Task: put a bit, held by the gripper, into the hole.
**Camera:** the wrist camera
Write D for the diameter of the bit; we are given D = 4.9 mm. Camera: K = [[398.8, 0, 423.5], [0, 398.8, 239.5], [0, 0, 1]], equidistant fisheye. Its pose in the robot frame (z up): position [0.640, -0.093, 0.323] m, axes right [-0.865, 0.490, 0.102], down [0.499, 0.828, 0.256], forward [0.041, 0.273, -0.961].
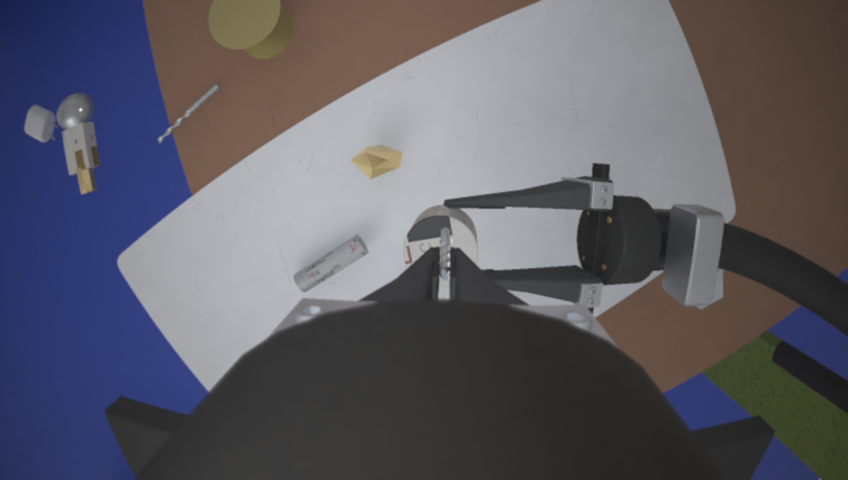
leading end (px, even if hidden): [445, 231]
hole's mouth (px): [445, 242]
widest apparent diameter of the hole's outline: 11 px
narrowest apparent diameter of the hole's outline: 11 px
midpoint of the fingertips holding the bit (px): [444, 264]
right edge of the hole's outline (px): [450, 243]
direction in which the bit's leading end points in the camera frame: [0.06, -0.24, 0.97]
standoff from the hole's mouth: 5.3 mm
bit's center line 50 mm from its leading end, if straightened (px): [439, 259]
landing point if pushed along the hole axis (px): [446, 229]
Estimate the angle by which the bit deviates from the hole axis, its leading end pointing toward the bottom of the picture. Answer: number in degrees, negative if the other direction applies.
+1
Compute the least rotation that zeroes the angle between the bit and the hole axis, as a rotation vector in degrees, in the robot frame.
[0, 3, 0]
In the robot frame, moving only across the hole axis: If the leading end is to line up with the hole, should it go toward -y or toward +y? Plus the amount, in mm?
+y, 6.6 mm
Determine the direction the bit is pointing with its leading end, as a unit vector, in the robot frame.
[-0.13, 0.10, -0.99]
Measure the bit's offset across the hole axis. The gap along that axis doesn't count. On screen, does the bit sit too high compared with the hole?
Yes
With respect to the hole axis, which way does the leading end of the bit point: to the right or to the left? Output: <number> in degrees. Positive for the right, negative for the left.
-3
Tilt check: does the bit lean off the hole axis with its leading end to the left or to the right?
left
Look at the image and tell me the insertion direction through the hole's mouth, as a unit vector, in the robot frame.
[-0.18, 0.10, -0.98]
